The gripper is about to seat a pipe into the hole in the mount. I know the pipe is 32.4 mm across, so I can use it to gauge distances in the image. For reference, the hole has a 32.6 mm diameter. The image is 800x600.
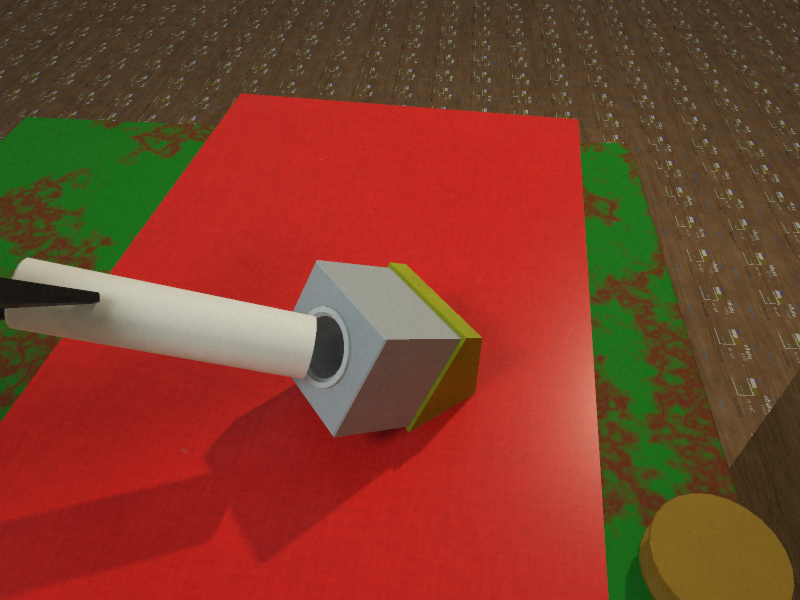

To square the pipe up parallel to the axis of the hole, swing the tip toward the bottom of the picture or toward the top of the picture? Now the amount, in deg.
12 degrees up
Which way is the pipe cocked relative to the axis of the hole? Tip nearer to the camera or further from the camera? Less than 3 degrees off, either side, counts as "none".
nearer
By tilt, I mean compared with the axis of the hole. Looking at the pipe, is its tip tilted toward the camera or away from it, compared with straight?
toward
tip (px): (308, 347)
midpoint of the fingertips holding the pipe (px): (77, 304)
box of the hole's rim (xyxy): [302, 315, 341, 378]
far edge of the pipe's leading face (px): (302, 350)
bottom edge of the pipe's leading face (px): (302, 379)
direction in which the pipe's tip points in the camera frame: [0.94, 0.21, 0.28]
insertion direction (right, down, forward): [0.70, 0.04, 0.71]
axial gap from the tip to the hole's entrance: 8.2 mm
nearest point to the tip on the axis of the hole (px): (308, 347)
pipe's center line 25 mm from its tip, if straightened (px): (266, 348)
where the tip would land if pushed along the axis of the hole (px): (321, 347)
